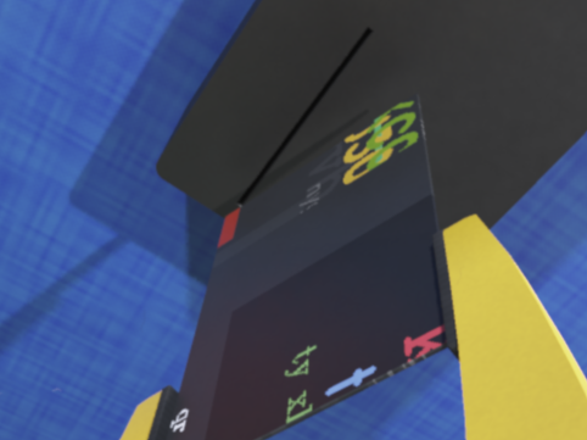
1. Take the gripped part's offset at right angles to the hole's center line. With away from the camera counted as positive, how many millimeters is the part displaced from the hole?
3.0 mm

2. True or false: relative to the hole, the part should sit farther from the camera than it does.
False

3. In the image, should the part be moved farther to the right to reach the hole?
No

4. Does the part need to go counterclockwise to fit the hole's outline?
Yes

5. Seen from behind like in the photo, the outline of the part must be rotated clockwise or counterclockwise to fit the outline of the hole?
counterclockwise
